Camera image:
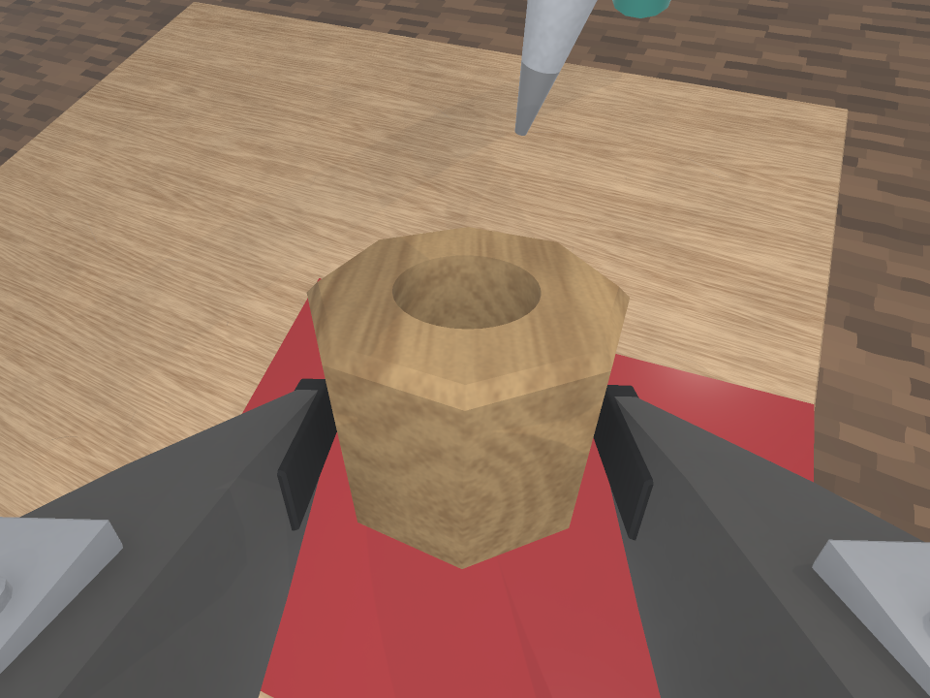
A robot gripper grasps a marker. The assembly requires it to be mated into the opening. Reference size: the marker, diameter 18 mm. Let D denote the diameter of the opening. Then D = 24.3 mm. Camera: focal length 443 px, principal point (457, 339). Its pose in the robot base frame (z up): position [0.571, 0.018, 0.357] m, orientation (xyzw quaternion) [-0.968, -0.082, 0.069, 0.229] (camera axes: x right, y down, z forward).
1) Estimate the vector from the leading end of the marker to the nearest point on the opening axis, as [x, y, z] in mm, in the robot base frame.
[-6.1, -8.0, 4.2]

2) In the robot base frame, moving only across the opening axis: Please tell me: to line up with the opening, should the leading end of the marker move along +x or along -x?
-x

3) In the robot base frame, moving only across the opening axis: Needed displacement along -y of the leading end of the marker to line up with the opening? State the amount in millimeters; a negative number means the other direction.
8.0

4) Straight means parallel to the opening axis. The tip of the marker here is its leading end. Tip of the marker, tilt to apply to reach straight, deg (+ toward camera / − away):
16.9°

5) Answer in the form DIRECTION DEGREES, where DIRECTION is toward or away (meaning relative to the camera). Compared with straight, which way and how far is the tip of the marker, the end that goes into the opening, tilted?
away 16.9

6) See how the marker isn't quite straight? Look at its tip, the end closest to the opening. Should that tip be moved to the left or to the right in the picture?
Right

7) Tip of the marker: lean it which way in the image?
Right

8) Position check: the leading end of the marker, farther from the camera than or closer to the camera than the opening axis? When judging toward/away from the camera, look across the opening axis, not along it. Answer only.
farther

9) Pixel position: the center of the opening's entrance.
(466, 287)

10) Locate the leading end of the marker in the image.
(520, 132)

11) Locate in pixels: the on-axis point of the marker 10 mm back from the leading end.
(542, 59)

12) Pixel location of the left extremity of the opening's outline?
(393, 284)

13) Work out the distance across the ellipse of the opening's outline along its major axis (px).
149

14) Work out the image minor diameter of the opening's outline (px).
73

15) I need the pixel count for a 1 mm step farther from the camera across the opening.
3.0

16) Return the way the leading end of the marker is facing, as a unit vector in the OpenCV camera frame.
[-0.17, 0.58, 0.79]

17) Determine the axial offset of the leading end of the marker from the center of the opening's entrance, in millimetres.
22.0

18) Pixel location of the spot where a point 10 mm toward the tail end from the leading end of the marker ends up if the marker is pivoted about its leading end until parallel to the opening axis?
(527, 52)

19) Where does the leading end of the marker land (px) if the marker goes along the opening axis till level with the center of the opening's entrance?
(509, 266)

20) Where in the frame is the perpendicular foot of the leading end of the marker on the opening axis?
(469, 143)
